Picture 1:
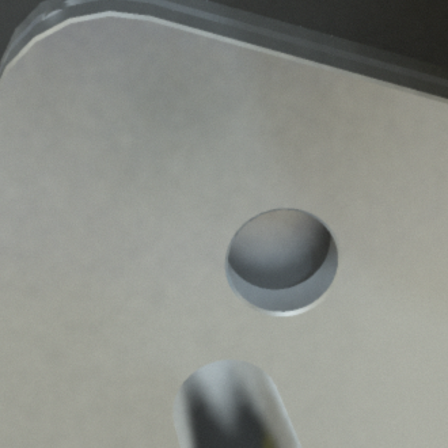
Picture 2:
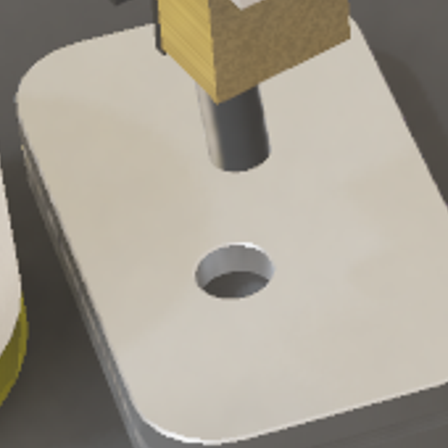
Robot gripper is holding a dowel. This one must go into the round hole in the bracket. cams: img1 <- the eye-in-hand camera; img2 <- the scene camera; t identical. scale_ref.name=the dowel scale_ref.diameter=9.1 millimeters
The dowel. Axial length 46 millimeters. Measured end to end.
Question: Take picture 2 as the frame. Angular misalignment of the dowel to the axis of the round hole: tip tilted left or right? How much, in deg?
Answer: 3° right
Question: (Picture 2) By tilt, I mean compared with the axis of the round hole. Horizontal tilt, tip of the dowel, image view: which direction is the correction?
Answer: Left
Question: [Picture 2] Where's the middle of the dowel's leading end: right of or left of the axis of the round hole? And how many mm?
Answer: 3.1 mm right
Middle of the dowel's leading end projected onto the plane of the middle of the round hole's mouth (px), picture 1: x=202, y=255
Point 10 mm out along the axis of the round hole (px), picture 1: x=295, y=304
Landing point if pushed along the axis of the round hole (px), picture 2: x=259, y=304
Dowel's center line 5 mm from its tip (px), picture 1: x=237, y=439
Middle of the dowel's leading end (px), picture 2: x=240, y=152
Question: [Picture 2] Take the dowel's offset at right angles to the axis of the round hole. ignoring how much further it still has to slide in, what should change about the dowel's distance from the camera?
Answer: make it farther
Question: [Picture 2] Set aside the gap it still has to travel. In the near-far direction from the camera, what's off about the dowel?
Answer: It's too near the camera.
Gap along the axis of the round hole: 31.7 mm
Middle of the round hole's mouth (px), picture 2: x=233, y=270
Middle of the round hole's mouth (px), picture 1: x=283, y=262
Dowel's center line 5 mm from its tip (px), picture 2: x=235, y=125
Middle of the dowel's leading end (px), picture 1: x=226, y=408
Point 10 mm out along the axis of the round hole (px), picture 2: x=227, y=223
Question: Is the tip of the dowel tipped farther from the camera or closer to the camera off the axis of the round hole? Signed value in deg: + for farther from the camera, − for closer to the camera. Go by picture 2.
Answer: -4
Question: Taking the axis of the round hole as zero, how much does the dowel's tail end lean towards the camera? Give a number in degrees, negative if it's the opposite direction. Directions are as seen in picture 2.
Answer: -4
